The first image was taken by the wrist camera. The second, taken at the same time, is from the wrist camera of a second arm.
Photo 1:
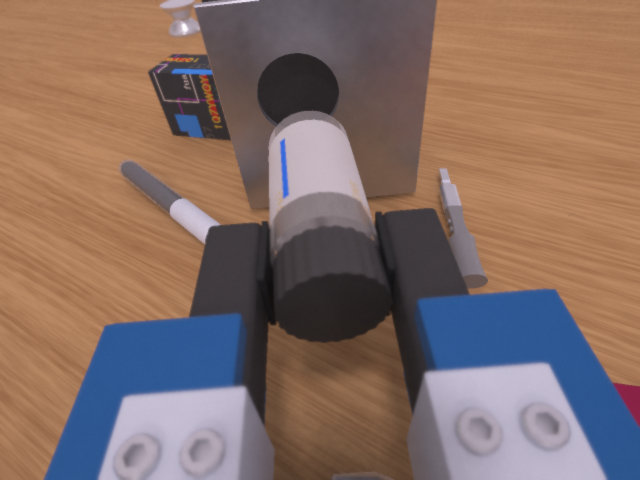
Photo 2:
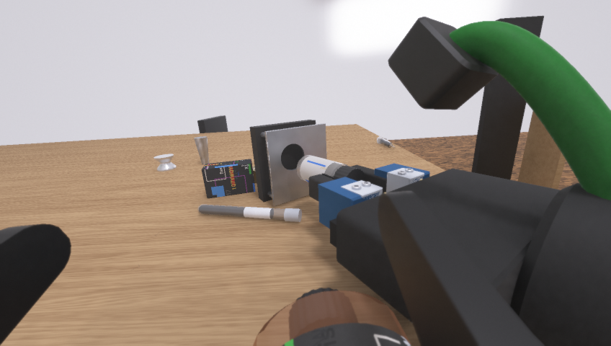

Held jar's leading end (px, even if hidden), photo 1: [308, 145]
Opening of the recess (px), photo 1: [298, 96]
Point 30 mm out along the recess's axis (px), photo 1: [299, 144]
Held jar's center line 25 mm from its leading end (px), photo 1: [316, 196]
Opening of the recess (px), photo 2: [293, 157]
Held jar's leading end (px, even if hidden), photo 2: [305, 167]
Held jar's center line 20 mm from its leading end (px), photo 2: [319, 171]
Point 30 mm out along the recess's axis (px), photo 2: [310, 163]
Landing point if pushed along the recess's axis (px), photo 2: [295, 163]
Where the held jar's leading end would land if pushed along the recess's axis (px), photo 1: [306, 114]

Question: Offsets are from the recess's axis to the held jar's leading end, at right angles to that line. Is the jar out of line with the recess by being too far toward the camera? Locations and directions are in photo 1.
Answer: No

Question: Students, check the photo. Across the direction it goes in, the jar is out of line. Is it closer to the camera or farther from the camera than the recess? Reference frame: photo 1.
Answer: Farther

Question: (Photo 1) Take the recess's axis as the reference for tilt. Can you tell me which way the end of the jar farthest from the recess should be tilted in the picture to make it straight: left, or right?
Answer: Left

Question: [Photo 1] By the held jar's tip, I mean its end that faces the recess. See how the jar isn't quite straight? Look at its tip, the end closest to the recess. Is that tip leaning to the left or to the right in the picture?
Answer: Left

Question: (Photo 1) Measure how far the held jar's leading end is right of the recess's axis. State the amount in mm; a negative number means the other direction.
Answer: 2.5

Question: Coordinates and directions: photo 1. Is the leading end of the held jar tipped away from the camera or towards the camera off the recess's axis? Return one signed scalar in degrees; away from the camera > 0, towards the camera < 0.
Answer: 0.3
